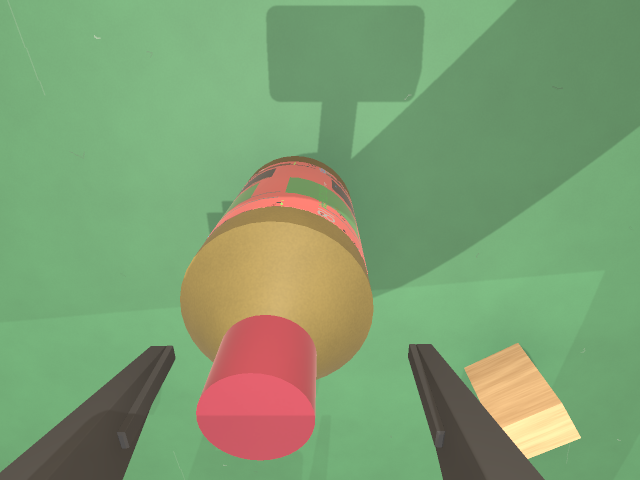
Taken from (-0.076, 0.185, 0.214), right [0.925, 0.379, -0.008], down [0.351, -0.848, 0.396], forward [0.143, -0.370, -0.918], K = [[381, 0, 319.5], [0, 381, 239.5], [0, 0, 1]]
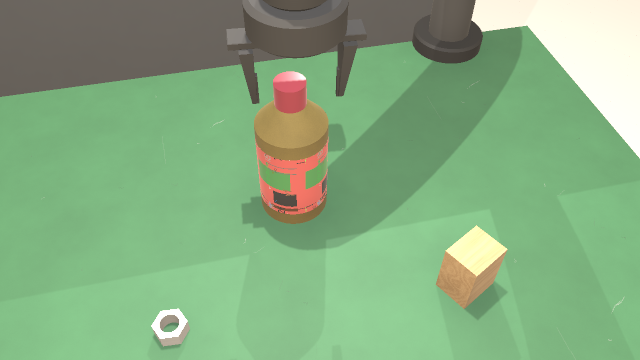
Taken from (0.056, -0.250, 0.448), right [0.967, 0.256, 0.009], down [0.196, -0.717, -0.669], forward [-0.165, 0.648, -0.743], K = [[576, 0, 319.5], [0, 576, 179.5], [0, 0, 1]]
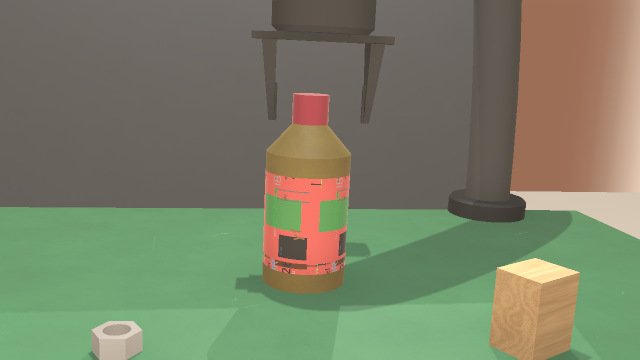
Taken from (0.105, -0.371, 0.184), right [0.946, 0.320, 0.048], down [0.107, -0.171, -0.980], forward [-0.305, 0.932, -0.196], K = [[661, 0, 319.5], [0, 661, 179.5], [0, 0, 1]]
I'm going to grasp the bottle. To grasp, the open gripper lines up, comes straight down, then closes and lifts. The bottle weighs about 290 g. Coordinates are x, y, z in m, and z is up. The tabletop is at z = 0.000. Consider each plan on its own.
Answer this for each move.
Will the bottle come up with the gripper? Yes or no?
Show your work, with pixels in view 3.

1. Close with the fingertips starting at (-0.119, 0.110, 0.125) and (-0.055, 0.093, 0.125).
Open fingertips: (243, 119) and (311, 127)
Their height above the table: 0.125 m
Way in: clear.
The fingers overlap it by 0.023 m from their tips.
They meet a corner or a slope.
That's too steep for friction to hold.
Answer: No

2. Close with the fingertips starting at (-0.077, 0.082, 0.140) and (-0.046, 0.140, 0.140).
Open fingertips: (280, 106) and (342, 104)
Their height above the table: 0.140 m
Way in: clear.
The fingers overlap it by 0.008 m from their tips.
Width at the pads: 0.027 m
Once gripped, the pads press on it head-on.
Weight: about 290 g
Center of mass: (306, 205), 0.001 m horizontally from the middle of where it's gripped
The pads can hold that.
Answer: Yes

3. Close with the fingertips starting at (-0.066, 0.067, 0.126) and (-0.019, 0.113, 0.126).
Open fingertips: (285, 128) and (366, 128)
Their height above the table: 0.126 m
Way in: clear.
Between the pads: nothing. They close 0.012 m to the side of it.
Answer: No

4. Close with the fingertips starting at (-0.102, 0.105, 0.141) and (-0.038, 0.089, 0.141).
Open fingertips: (261, 100) and (332, 108)
Their height above the table: 0.141 m
Way in: clear.
The fingers overlap it by 0.007 m from their tips.
They meet a corner or a slope.
That's too steep for friction to hold.
Answer: No

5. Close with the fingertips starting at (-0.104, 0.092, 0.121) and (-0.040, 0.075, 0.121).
Open fingertips: (250, 128) and (322, 138)
Their height above the table: 0.121 m
Way in: clear.
Between the pads: nothing. They close 0.009 m short of it.
Answer: No
